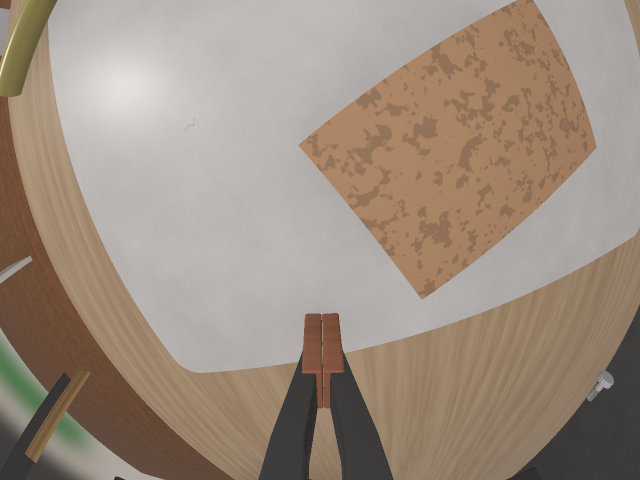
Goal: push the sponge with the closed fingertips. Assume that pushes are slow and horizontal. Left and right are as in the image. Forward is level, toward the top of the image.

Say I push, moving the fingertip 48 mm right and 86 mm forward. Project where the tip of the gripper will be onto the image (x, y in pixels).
[453, 145]

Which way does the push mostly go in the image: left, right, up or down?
up

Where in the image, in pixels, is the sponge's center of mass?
[473, 134]

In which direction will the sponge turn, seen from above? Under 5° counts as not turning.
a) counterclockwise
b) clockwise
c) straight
c
